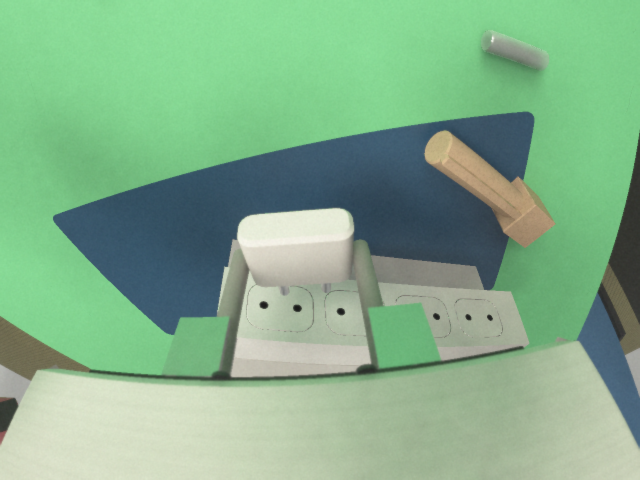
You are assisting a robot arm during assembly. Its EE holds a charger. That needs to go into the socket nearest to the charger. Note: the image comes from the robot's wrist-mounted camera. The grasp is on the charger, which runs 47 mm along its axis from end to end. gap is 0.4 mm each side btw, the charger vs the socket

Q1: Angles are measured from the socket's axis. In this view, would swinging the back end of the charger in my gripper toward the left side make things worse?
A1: Yes
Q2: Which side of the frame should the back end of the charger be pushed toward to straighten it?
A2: Right
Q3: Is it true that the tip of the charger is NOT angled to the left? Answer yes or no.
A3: yes
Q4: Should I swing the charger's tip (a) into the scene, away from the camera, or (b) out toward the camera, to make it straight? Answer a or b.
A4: b
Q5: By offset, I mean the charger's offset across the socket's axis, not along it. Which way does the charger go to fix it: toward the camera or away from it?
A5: Away from the camera, 11.2 mm.
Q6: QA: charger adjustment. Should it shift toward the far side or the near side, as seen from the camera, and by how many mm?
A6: Far side, 11.2 mm
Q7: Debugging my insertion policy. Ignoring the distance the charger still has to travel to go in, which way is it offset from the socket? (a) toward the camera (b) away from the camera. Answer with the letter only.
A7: a
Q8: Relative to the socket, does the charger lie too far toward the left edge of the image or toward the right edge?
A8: It lies too far toward the right edge.
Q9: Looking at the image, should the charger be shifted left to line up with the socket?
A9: Yes
